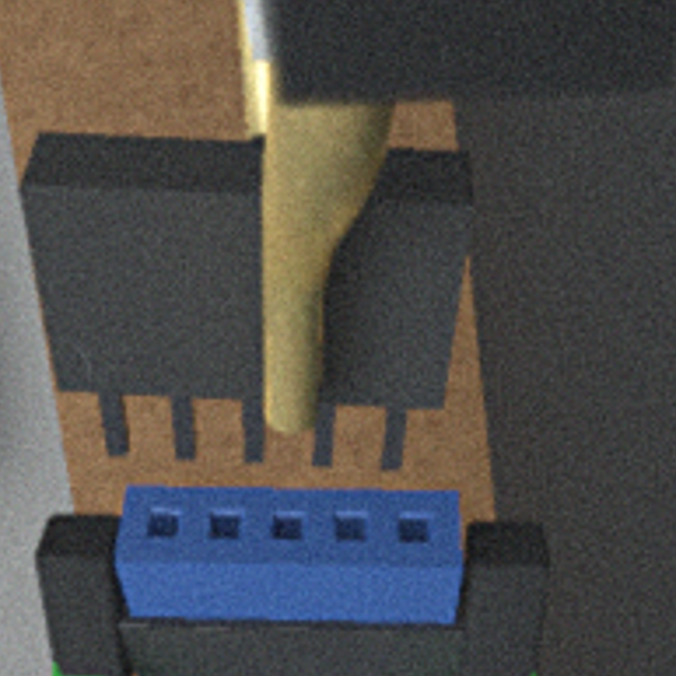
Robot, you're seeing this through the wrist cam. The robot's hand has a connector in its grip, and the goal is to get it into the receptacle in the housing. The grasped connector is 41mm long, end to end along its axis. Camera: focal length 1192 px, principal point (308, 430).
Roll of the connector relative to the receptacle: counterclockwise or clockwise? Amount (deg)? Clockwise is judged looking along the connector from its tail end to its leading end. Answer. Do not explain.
clockwise, 0.7°
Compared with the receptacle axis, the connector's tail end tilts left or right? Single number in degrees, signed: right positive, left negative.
+3.1
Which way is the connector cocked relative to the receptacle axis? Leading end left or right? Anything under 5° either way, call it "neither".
neither
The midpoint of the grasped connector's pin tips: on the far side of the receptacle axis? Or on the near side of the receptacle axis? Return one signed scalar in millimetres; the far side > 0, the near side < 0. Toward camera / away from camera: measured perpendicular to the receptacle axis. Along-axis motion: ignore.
+0.6
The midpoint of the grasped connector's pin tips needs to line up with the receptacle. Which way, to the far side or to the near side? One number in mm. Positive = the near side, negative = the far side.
+0.6
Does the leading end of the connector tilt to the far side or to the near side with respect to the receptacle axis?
near side
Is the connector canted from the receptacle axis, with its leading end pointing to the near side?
yes
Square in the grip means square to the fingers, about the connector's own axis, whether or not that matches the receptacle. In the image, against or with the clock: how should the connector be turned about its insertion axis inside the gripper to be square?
against the clock
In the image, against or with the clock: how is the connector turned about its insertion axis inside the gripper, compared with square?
with the clock
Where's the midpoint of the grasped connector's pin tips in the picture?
(254, 456)
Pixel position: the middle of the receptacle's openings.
(289, 525)
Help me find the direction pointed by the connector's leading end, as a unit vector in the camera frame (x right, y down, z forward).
[-0.02, 0.67, 0.74]
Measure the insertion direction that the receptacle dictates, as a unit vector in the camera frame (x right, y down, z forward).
[0.02, 0.59, 0.81]
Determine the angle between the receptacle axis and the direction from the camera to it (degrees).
31.6°
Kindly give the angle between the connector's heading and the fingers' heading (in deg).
0.0°
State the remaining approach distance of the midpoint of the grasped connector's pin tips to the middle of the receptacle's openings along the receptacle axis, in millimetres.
15.2 mm
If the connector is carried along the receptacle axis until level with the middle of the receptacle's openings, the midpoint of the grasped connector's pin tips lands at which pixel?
(261, 524)
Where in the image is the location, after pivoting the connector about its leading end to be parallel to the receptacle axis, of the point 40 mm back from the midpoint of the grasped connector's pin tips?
(227, 203)
